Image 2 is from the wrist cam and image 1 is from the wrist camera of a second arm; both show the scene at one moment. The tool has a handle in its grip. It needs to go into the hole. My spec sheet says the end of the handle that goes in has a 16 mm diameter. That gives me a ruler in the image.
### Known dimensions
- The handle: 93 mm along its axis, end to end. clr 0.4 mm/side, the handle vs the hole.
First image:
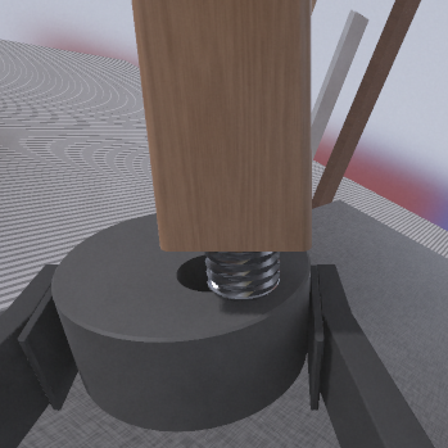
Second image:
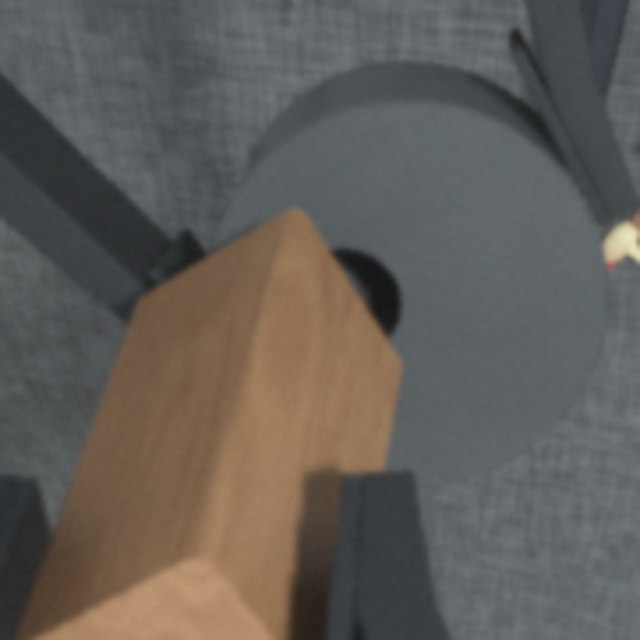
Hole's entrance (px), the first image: [213, 271]
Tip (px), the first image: [244, 282]
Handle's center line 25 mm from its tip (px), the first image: [238, 169]
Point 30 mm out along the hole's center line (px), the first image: [200, 137]
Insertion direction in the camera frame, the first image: [0.00, 0.81, 0.59]
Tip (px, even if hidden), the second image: [281, 298]
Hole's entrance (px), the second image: [345, 303]
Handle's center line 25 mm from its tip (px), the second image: [262, 367]
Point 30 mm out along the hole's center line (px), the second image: [332, 389]
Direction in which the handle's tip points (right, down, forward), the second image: [-0.02, -0.55, 0.83]
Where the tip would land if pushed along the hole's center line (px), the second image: [282, 297]
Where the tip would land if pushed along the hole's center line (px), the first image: [244, 284]
